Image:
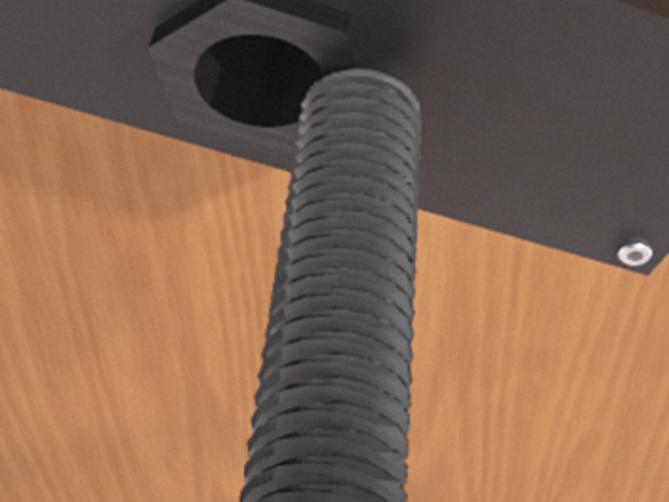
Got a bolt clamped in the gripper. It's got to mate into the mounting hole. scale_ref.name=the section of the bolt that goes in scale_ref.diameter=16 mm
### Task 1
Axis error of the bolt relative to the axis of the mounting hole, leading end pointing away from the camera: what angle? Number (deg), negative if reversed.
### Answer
3
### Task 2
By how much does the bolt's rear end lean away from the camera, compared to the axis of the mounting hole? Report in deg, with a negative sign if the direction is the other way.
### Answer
-3
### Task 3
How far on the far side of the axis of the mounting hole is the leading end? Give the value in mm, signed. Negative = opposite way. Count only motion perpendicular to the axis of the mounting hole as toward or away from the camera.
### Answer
0
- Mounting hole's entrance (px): [260, 82]
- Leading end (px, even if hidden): [361, 110]
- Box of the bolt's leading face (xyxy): [306, 69, 416, 149]
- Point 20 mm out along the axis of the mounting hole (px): [234, 205]
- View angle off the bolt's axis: 44°
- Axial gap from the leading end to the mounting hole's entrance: 2 mm
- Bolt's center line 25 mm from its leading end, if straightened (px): [343, 274]
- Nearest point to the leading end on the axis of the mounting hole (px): [257, 94]
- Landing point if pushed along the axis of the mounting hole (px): [362, 98]
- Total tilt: 3°
